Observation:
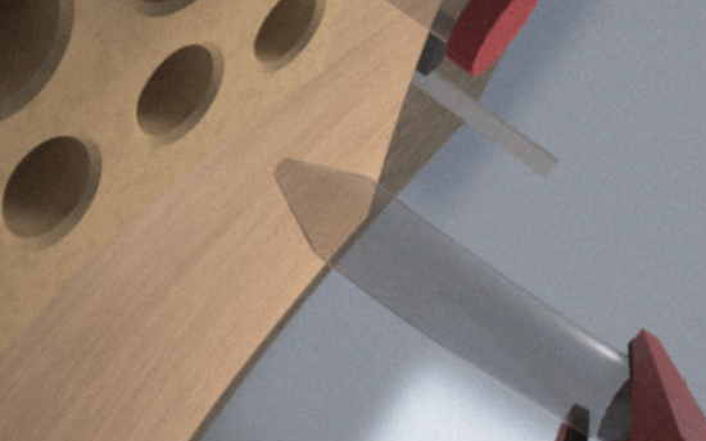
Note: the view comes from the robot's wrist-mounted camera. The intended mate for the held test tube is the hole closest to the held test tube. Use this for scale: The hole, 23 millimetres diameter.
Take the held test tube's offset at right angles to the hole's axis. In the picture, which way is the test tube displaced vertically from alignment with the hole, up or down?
Up
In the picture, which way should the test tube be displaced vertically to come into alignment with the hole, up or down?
Down
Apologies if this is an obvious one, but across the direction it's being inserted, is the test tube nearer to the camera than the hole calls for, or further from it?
further
